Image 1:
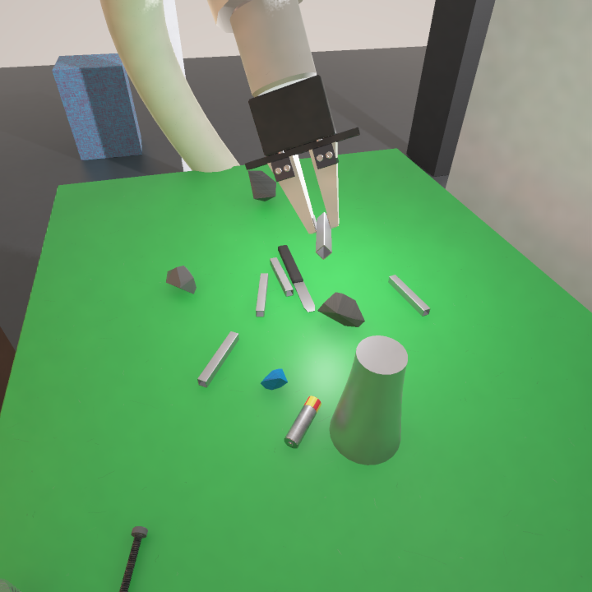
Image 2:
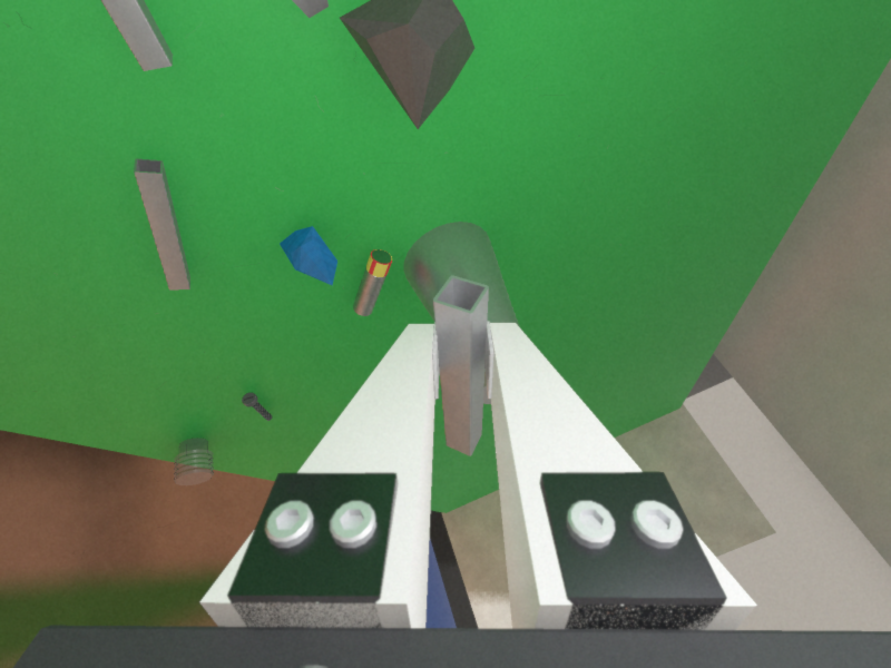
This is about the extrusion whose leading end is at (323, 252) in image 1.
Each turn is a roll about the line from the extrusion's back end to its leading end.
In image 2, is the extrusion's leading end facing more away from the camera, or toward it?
away
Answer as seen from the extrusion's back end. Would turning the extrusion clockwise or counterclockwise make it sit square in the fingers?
counterclockwise
